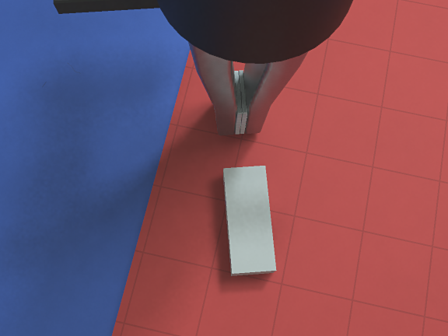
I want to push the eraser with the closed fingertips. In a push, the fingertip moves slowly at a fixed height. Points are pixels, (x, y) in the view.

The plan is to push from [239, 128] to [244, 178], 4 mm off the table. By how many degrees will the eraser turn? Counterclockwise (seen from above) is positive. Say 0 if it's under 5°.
0
